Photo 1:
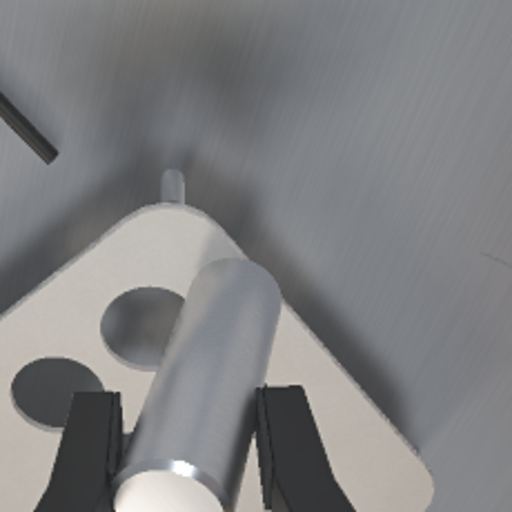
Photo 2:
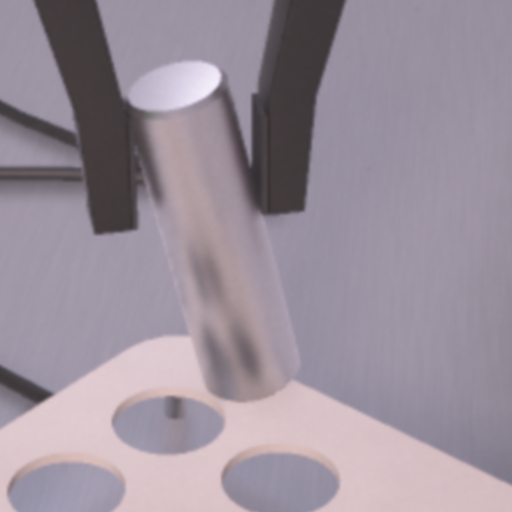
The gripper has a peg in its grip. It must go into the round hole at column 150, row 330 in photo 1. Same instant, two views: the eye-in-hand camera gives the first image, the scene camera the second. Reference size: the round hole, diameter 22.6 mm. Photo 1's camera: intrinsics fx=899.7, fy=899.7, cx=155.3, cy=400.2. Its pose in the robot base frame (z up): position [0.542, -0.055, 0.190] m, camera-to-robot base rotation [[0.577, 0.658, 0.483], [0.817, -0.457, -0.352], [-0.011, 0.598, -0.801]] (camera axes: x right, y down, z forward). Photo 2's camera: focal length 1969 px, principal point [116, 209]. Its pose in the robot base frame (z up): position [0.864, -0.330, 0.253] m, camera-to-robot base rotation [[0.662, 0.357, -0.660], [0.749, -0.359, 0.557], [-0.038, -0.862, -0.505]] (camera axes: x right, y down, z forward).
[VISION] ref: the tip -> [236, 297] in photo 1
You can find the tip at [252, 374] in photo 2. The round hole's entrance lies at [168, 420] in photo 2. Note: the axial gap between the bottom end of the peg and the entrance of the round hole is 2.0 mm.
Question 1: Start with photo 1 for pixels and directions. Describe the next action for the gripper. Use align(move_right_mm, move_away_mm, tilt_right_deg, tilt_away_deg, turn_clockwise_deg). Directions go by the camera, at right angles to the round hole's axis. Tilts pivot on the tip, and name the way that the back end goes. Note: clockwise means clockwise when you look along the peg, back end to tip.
align(-19.1, 8.8, 12, 1, 0)
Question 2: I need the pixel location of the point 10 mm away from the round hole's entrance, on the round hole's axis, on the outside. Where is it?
[149, 355]
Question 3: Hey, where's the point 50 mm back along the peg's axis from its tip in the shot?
[191, 440]
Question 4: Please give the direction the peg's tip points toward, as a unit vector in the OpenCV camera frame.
[0.22, -0.58, 0.78]
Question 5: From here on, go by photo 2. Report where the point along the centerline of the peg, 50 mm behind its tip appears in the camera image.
[196, 169]
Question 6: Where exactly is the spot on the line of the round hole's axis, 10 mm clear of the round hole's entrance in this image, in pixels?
[167, 378]
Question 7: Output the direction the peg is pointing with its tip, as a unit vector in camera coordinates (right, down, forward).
[0.25, 0.82, 0.51]
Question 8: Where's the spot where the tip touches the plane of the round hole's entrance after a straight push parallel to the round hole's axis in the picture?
[252, 382]
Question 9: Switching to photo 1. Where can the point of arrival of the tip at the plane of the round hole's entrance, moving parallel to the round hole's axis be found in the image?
[235, 292]
